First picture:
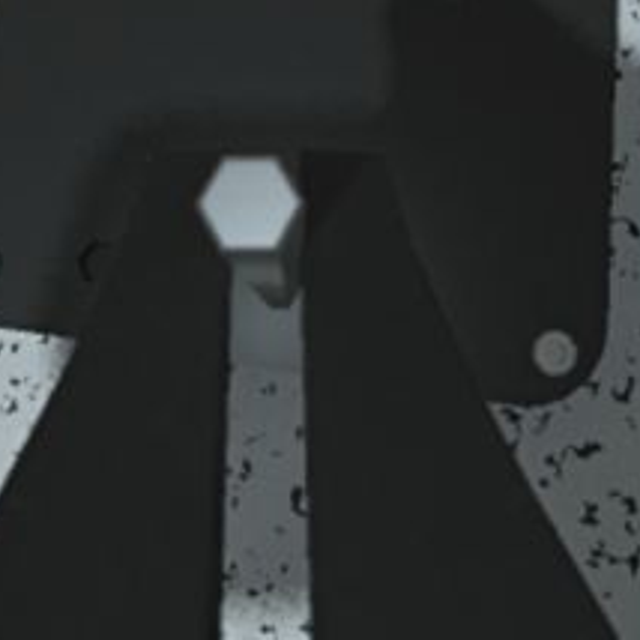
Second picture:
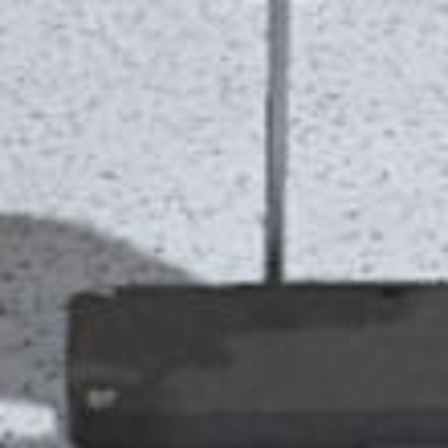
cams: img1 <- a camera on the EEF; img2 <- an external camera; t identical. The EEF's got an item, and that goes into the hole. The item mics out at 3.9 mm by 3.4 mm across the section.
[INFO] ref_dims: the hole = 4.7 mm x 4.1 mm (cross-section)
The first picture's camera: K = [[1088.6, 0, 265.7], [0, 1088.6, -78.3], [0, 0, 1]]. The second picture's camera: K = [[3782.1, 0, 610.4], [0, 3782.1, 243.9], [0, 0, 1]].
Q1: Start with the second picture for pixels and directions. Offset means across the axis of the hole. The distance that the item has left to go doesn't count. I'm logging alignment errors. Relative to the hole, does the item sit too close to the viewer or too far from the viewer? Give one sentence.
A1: It sits too close to the viewer.
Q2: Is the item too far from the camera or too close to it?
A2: Too close to the camera, by 0.9 mm.
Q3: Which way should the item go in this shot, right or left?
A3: It should go right.
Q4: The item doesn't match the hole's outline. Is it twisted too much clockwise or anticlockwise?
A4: anticlockwise
